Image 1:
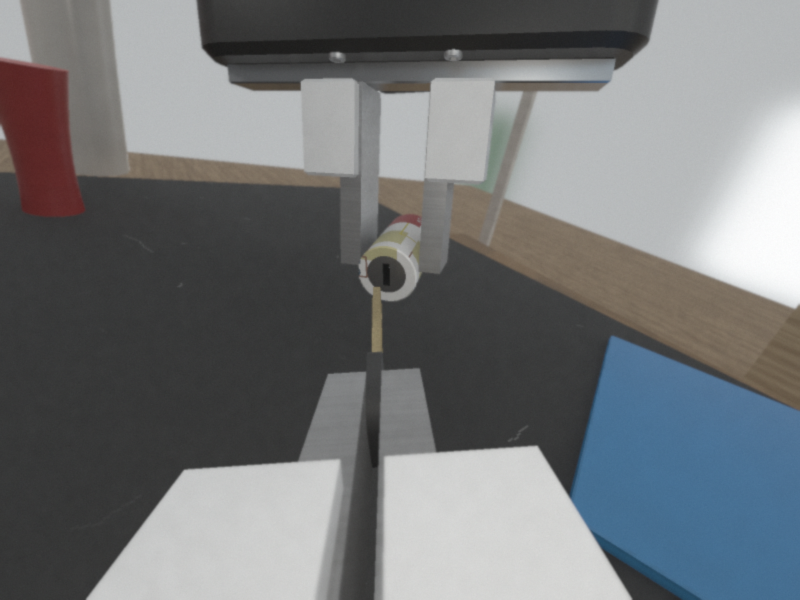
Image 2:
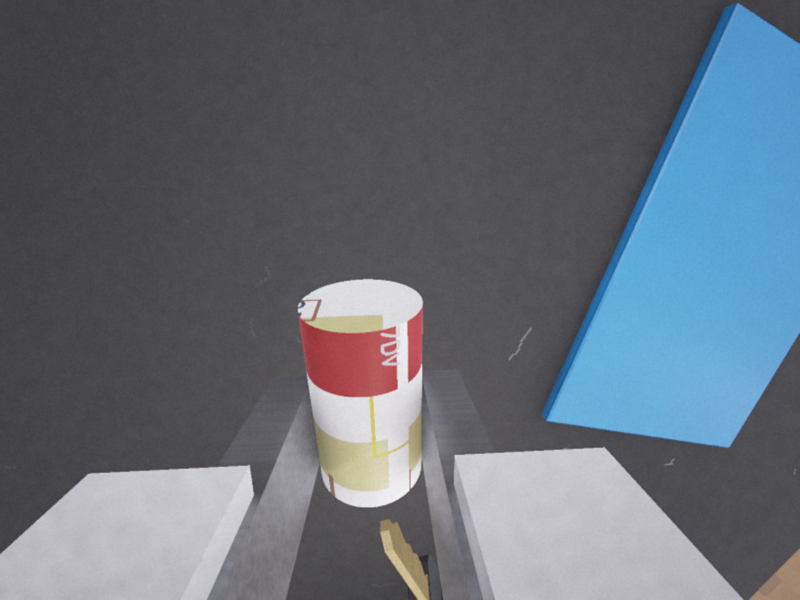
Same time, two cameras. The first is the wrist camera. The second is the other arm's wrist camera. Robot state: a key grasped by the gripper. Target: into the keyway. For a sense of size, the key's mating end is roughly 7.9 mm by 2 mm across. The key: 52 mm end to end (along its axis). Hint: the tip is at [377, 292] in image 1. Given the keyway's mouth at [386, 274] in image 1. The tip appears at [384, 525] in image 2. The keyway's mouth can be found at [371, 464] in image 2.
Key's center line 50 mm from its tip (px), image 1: [377, 439]
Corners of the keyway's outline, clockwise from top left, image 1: [382, 263], [389, 263], [390, 285], [383, 285]
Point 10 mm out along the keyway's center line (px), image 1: [377, 287]
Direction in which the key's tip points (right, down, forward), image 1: [-0.05, -0.58, 0.81]
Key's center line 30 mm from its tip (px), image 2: [421, 582]
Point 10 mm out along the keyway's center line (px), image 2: [373, 496]
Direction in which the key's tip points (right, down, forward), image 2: [-0.31, -0.81, -0.50]
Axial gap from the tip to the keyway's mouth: 16.8 mm
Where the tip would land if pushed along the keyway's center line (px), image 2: [381, 472]
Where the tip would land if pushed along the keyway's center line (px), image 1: [392, 269]
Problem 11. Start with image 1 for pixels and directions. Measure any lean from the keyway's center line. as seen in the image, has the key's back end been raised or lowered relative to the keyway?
it's been lowered.
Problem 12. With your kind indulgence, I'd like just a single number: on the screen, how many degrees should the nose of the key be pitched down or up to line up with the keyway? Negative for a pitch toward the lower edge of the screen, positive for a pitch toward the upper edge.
-6°
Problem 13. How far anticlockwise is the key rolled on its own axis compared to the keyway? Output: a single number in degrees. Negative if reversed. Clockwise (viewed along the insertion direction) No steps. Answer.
2
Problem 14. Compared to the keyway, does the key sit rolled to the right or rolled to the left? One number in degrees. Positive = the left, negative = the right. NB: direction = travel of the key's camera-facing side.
2
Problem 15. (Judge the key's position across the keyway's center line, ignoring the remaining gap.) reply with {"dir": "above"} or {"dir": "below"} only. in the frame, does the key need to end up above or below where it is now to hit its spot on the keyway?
{"dir": "below"}
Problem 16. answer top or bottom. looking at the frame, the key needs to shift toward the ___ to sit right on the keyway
bottom
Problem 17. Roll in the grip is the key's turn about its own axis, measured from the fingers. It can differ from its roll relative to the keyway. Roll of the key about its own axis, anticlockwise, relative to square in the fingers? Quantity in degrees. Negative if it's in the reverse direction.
0
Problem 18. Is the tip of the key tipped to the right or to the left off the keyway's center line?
Left
